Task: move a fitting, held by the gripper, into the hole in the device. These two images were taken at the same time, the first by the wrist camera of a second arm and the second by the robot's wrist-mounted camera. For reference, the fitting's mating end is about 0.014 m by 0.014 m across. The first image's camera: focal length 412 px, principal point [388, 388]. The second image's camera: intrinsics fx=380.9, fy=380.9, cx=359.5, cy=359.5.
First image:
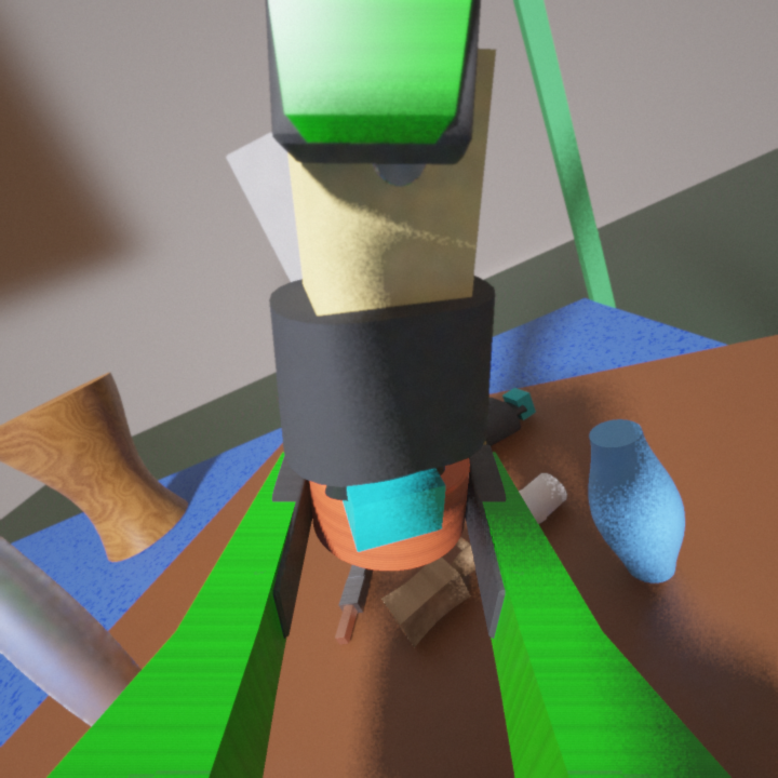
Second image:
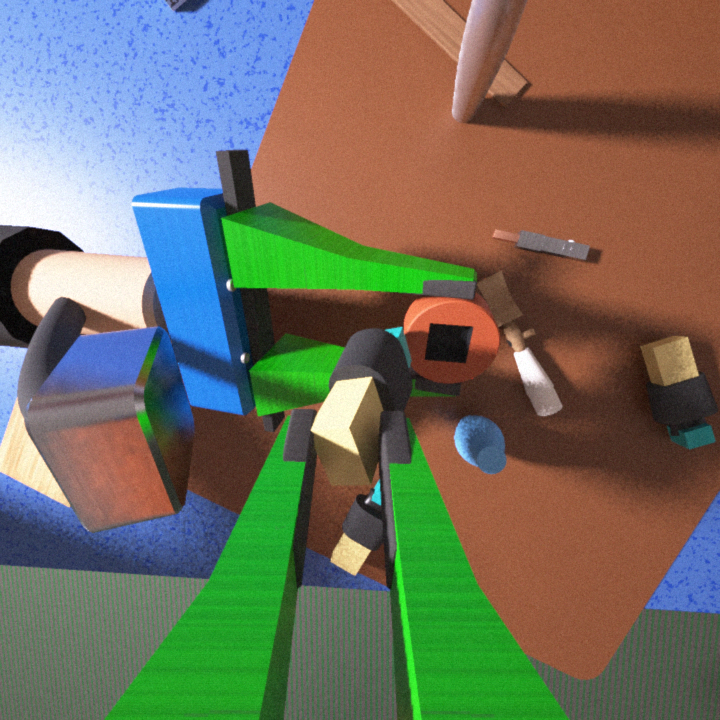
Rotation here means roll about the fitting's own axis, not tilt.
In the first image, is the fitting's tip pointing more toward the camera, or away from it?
away

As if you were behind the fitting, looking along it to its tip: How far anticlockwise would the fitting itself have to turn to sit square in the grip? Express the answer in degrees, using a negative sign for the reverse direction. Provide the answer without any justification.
-20

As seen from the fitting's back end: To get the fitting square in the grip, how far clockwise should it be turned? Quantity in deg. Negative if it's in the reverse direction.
20

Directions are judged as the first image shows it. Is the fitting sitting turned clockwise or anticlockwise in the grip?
anticlockwise
